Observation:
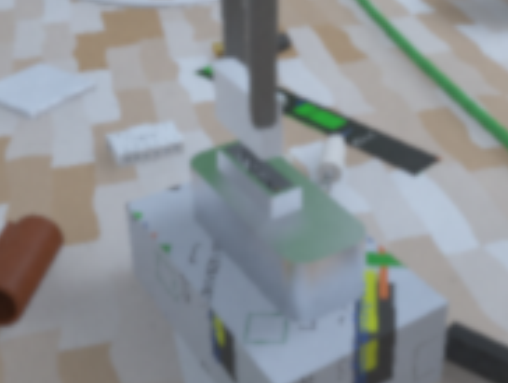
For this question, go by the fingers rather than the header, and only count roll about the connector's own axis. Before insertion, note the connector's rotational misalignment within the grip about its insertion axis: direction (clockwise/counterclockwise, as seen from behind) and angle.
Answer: Counterclockwise, 17°

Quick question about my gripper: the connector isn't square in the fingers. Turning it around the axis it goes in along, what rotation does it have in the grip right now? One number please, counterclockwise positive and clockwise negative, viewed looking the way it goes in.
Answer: 17°

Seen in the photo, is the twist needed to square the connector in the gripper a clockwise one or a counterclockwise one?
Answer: It's a clockwise twist.

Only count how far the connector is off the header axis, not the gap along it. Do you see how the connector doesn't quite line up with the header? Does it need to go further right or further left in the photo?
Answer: It needs to go further right.

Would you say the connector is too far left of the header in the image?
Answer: Yes
